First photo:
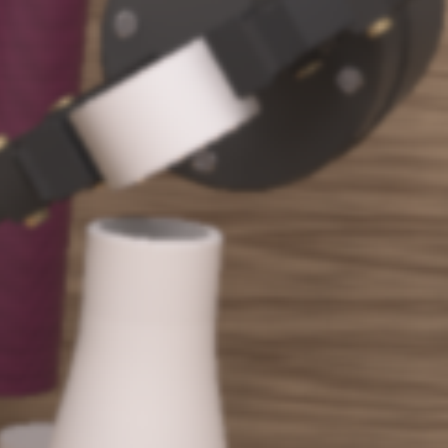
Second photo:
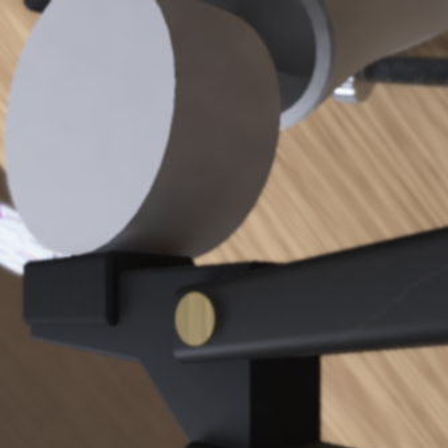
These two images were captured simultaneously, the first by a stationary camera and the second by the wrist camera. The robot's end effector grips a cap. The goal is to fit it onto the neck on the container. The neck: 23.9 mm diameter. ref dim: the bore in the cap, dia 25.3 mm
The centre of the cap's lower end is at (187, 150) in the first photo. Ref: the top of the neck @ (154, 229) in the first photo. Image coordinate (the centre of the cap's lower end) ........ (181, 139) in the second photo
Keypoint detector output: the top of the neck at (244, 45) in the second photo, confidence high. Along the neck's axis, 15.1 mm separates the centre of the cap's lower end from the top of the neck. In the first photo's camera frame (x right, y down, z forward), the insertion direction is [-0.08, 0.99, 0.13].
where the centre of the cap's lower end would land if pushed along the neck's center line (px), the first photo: (181, 235)
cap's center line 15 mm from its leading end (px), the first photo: (145, 76)
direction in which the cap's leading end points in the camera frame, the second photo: [0.79, 0.00, 0.62]
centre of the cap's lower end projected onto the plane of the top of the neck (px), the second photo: (246, 88)
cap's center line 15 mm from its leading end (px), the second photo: (83, 118)
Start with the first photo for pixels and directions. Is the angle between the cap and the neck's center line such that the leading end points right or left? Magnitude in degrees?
right, 34°
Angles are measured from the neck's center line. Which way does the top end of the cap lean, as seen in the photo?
Left
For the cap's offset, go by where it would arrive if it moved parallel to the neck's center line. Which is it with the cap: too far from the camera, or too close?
Too close to the camera, 3.1 mm.
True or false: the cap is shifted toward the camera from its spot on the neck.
True
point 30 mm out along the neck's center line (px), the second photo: (95, 152)
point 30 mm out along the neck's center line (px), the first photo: (167, 62)
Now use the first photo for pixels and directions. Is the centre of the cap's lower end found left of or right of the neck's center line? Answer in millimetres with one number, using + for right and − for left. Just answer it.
4.7
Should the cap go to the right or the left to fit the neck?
It should go to the left.
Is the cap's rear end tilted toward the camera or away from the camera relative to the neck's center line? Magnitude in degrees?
away, 7°
